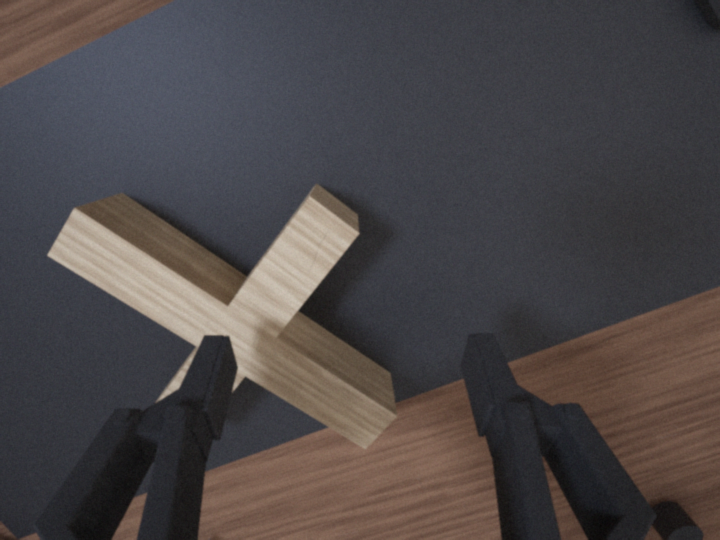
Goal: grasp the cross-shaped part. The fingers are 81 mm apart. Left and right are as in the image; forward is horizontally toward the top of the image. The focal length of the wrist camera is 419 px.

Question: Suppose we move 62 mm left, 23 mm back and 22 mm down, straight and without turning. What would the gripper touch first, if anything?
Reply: The cross-shaped part

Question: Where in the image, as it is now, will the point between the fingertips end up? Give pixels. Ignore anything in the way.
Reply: [201, 373]
